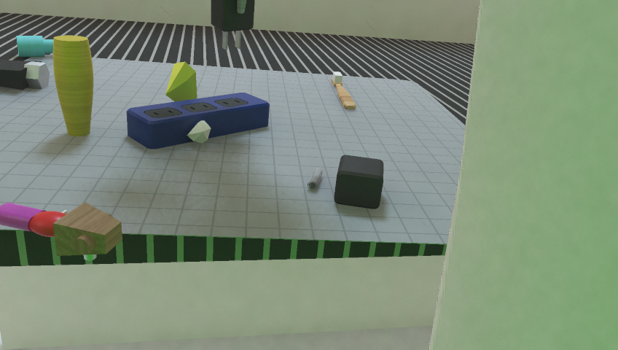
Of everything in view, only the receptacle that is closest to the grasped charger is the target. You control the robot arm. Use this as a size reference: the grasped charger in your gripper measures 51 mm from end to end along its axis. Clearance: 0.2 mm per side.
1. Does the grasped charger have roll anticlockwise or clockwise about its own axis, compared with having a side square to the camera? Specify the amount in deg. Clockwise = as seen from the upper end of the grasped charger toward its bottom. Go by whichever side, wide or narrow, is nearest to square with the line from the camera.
Hard to tell from this view: probably between 26° anticlockwise and 55° anticlockwise. I'd look again from closer, or from another side.
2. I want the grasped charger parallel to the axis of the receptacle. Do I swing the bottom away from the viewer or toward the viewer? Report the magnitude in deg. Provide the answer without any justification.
7° toward
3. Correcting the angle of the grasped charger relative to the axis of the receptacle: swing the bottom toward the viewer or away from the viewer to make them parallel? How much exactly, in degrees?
7° toward
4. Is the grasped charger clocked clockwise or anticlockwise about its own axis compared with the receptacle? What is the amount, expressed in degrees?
Can't tell exactly from this view: somewhere between 20° clockwise and 9° anticlockwise. I'd look again from closer, or from another side.
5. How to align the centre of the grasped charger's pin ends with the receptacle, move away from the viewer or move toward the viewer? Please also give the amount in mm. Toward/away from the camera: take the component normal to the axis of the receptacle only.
Hard to tell from this view: somewhere between 17 mm toward and 4 mm toward. A closer look or another angle would help.
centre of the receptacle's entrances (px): (231, 102)
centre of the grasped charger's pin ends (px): (231, 48)
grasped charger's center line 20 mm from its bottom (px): (232, 25)
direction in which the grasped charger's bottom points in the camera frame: [-0.11, 0.86, 0.50]
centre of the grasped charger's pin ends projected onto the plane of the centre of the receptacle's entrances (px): (229, 99)
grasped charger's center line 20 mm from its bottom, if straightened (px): (232, 25)
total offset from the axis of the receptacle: 9 mm
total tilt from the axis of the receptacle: 7°
